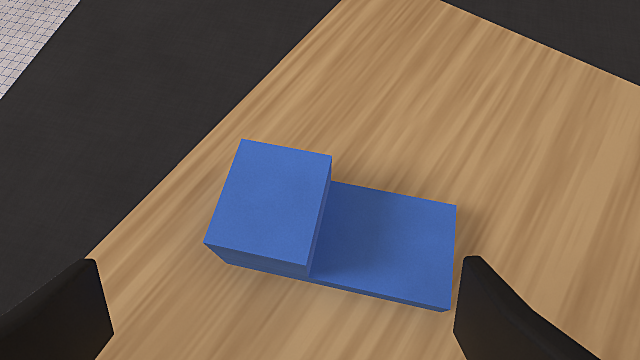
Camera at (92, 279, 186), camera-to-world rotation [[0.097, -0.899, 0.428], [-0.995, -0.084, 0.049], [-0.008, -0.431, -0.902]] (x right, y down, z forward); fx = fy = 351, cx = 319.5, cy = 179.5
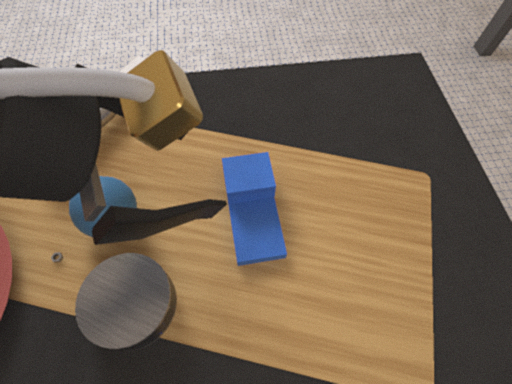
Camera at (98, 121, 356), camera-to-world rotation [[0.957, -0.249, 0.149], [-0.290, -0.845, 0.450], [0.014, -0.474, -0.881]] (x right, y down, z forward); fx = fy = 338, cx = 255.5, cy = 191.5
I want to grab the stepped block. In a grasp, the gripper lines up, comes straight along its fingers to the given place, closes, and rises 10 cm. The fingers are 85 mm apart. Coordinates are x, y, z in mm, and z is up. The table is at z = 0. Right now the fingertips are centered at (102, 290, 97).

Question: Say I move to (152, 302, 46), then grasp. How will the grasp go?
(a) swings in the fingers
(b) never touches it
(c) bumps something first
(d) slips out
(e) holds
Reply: e

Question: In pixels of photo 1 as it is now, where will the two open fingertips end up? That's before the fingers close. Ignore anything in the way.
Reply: (184, 190) and (379, 188)

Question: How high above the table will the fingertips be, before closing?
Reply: 46 mm

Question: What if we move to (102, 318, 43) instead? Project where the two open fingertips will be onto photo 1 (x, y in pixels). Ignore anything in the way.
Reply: (112, 309) and (333, 307)

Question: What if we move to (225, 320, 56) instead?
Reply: (181, 48) and (350, 46)

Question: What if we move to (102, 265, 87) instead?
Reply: (218, 313) and (541, 311)

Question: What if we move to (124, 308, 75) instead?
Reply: (112, 232) and (372, 230)
